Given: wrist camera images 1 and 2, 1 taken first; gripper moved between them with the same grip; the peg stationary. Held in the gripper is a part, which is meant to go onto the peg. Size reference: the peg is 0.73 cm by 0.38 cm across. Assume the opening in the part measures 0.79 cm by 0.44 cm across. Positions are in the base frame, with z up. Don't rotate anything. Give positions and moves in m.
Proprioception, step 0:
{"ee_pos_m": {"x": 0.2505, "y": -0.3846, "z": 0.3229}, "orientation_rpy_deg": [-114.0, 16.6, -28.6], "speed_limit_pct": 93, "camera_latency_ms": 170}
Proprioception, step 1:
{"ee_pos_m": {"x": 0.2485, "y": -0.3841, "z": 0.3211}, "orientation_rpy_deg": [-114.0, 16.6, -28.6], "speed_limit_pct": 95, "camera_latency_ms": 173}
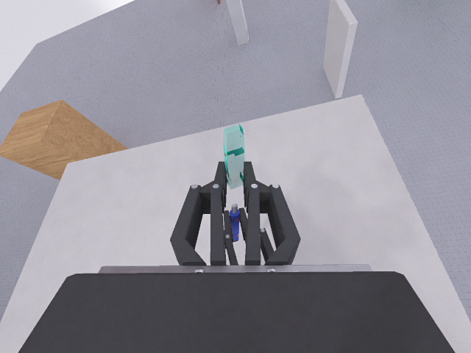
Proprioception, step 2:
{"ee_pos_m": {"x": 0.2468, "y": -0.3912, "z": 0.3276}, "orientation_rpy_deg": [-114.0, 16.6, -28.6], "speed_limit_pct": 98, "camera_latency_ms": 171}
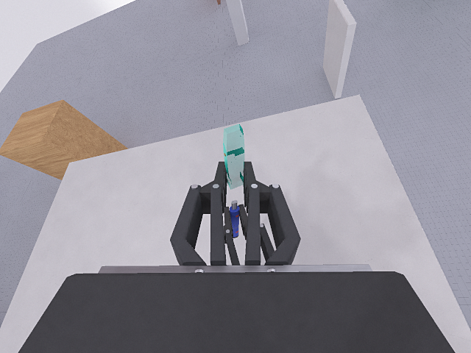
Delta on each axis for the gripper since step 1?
{"x": -0.0017, "y": -0.0071, "z": 0.0065}
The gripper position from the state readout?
{"x": 0.2468, "y": -0.3912, "z": 0.3276}
